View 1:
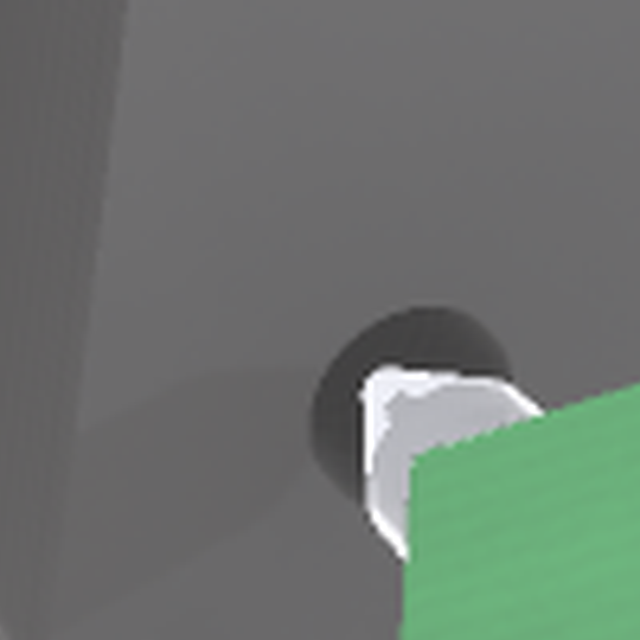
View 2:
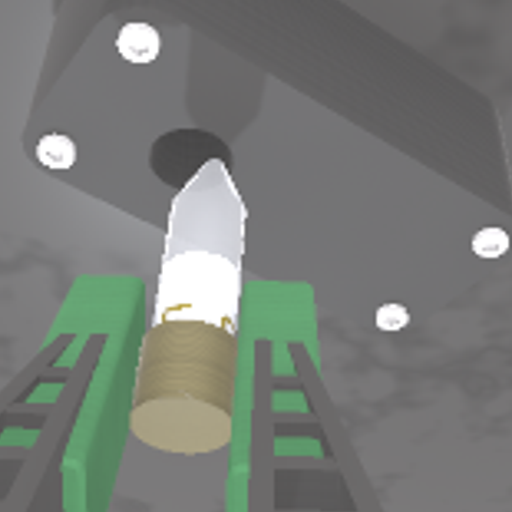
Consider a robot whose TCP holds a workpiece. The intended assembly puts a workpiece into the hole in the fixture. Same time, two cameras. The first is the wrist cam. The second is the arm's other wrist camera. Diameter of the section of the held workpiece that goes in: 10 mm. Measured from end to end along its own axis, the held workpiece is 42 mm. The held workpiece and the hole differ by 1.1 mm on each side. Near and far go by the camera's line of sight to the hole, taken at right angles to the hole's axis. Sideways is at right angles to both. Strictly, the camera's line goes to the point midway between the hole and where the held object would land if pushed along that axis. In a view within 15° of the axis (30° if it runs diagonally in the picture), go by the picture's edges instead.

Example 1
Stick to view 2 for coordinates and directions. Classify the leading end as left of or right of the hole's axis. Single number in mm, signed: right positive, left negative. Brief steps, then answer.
Leading end at (214, 165), hole at (191, 160)
Gap along the axis ≈ 2.0 mm
Pushed straight in, it lands at (215, 155)
Its miss has a component of 23.5 px right
Scale that way ≈ 7.05 px/mm
Offset = 23.5 / 7.05 = 3.3 mm
Answer: +3.3

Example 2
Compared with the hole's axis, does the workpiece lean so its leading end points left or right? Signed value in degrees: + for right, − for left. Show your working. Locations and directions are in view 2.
Leading end at (214, 165)
30 mm back along its center line: (193, 337)
If it were straight, that would be at (200, 335)
The difference has a component of 6.8 px left
At about 8.3 px/mm, that's 6.8 / 8.3 = 0.8 mm
Its tail end leans asin(0.8 / 30) = 2° that way, so its leading end points right
Answer: +2

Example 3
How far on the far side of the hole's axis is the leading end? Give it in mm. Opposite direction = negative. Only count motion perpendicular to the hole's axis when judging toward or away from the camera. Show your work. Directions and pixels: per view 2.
View 2: leading end at (214, 165), hole at (191, 160)
View 1: leading end at (384, 389), hole at (412, 408)
Let g be the gap along the axis, d the offset away from view 2's camera, and s the offset to the right in view 2
s ≈ 3.3 mm
In view 2 it looks 0.3 mm out along the axis: 0.68 g + 0.73 d - 0.01 s = 0.3
In view 1 it looks -0.4 mm across the axis (right is positive): 0.96 d + 0.29 s = -0.4
Solving: g = 2.0 mm, d = -1.4 mm
Answer: -1.4

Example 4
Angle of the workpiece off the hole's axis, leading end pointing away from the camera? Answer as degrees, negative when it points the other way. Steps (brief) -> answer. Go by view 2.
Leading end at (214, 165)
30 mm back along its center line: (193, 337)
If it were straight, that would be at (200, 335)
The difference has a component of 2.3 px away from the camera
At about 5.0 px/mm, that's 2.3 / 5.0 = 0.5 mm
Its tail end leans asin(0.5 / 30) = 1° that way, so its leading end points towards the camera
Answer: -1

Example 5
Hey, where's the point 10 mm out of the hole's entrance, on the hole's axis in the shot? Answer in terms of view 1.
(489, 492)

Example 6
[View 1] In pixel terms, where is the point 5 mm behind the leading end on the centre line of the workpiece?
(423, 432)

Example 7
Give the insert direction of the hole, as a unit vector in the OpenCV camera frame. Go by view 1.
[-0.43, -0.30, 0.85]

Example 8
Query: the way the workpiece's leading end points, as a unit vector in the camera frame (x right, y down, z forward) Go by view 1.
[-0.45, -0.31, 0.83]

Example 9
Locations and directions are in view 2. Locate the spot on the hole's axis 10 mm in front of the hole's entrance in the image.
(185, 210)

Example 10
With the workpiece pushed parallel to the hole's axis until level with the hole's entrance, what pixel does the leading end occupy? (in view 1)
(369, 373)

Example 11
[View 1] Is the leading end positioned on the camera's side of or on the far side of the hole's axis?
camera's side

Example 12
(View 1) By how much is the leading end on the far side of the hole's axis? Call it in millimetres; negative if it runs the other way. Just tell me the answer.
-3.6

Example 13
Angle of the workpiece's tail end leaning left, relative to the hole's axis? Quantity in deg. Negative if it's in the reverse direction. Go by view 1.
0
